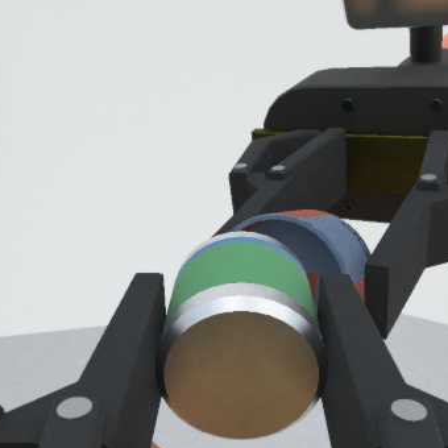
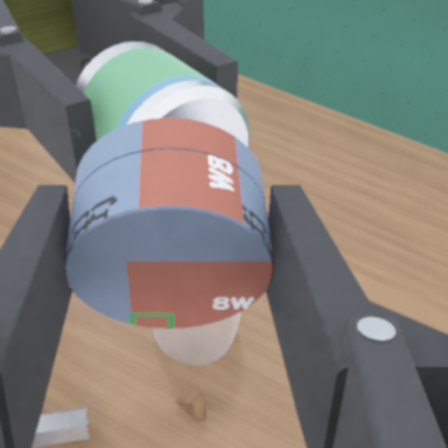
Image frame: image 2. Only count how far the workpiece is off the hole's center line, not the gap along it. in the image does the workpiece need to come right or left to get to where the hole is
left

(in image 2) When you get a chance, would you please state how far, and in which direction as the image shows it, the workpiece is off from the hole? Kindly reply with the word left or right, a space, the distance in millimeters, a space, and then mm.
right 5.7 mm

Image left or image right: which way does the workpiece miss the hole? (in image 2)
Image right

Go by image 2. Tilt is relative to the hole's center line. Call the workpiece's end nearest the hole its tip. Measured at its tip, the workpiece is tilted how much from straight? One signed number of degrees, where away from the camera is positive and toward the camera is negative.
-14°

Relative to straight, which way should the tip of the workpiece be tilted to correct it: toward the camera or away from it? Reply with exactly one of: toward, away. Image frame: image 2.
away

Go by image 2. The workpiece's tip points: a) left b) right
b

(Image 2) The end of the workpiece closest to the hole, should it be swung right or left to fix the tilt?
It should be swung left.

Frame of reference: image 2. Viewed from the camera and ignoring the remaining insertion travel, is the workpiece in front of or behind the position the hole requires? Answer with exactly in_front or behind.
in_front
